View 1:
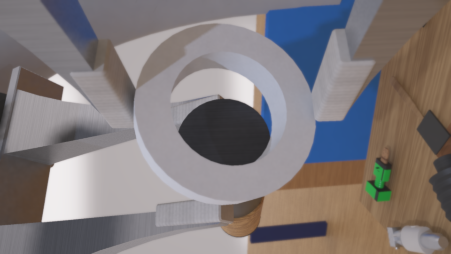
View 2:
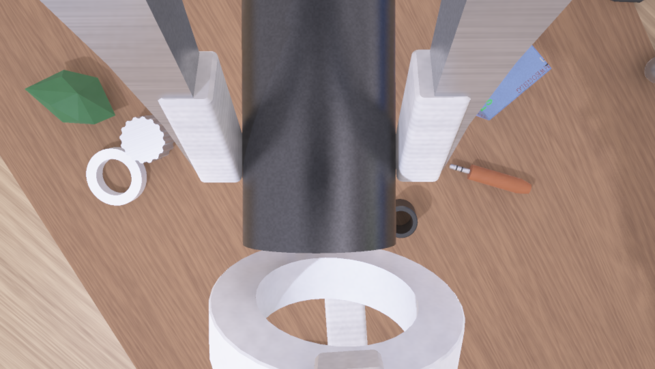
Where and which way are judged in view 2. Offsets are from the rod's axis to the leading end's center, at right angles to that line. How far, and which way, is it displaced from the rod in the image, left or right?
2.8 mm right
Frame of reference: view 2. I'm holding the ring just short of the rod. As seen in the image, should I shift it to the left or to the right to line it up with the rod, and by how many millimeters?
To the left, 2.8 mm
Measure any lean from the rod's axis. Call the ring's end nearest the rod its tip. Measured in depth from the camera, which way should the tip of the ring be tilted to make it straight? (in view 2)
Away from the camera
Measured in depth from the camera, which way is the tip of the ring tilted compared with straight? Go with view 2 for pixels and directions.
Toward the camera
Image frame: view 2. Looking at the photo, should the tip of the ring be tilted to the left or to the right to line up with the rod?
To the left.
